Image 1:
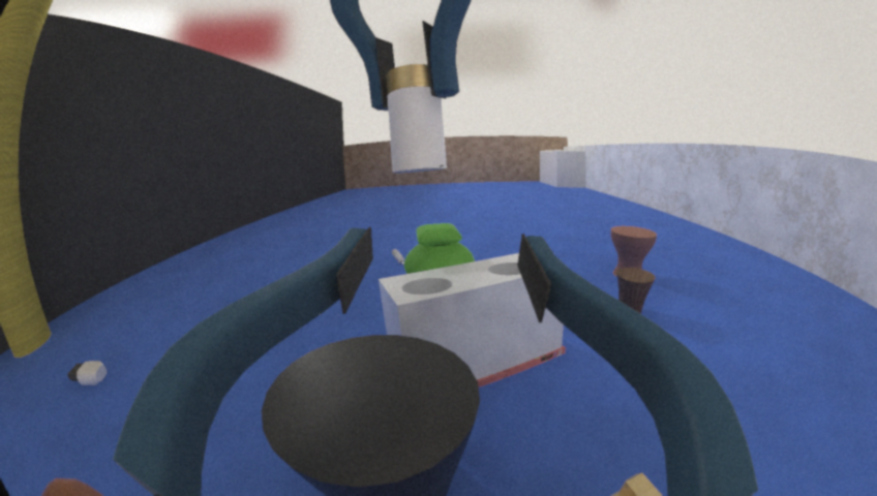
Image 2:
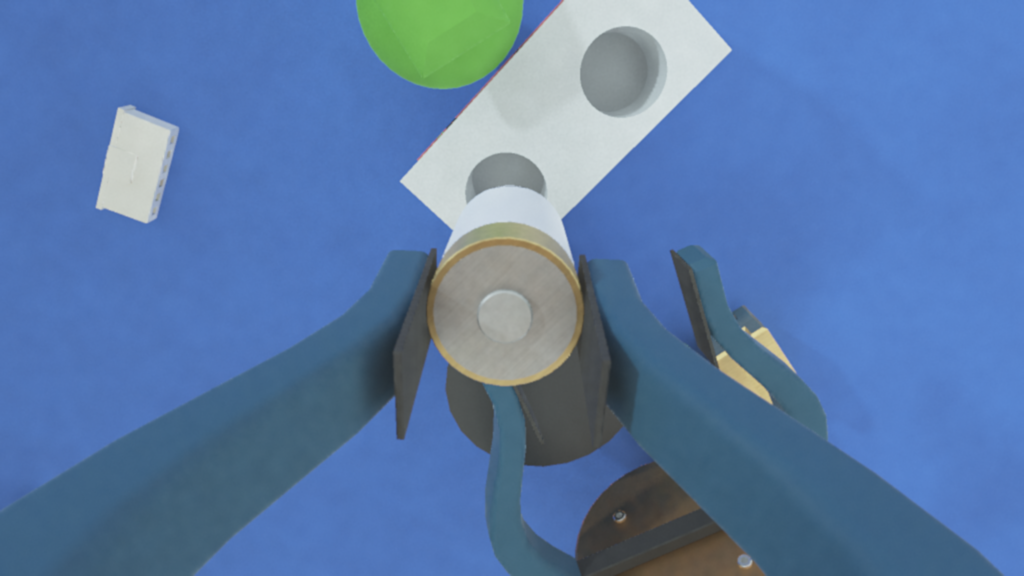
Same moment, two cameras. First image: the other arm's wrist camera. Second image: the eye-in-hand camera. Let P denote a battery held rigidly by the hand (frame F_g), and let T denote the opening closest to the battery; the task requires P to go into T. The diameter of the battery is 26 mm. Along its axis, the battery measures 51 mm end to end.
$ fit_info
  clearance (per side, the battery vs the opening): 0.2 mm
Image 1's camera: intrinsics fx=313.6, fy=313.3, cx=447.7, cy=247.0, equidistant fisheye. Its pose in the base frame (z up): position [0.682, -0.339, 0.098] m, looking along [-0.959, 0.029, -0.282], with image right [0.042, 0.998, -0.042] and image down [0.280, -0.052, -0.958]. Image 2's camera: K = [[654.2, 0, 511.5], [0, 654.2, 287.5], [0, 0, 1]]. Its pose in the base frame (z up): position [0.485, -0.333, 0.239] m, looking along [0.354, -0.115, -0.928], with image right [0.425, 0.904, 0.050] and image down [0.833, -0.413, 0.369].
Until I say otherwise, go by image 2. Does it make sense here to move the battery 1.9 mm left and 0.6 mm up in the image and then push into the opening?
Yes. It's already straight, so go ahead.
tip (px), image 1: (419, 170)
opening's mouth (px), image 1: (427, 285)
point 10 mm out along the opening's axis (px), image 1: (425, 267)
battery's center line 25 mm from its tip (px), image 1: (415, 120)
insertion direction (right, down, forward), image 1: [0.08, 0.98, 0.21]
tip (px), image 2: (509, 240)
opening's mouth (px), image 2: (506, 194)
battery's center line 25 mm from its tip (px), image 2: (507, 270)
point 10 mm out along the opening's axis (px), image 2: (505, 199)
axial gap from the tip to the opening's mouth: 58.2 mm
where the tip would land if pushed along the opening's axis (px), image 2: (512, 195)
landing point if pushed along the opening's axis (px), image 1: (430, 286)

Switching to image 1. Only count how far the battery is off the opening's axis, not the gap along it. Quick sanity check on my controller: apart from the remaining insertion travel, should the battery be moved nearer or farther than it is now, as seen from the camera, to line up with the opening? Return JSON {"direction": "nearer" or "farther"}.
{"direction": "farther"}

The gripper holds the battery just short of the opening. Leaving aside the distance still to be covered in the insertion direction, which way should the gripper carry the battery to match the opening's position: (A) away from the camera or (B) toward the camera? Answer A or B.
A
